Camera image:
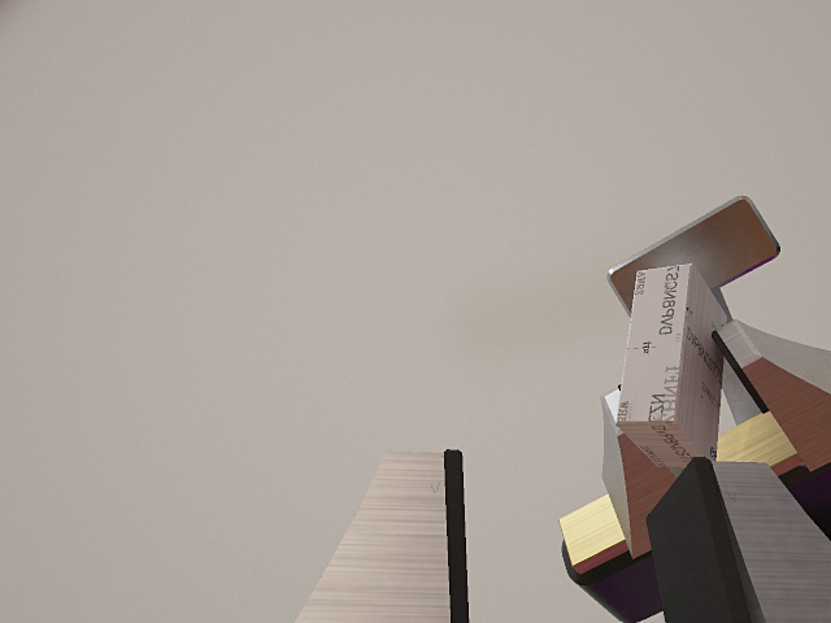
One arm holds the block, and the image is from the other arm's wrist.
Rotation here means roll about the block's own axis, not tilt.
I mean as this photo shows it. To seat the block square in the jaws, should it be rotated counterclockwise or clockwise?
counterclockwise
